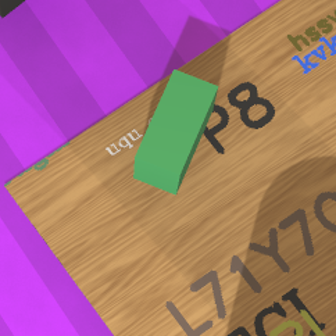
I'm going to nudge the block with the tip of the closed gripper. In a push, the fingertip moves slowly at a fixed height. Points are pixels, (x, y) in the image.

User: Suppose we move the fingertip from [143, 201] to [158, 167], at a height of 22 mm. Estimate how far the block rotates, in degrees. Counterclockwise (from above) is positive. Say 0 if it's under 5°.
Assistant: 0

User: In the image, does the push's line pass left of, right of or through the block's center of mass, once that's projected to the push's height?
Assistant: Through it

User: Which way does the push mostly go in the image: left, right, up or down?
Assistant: up
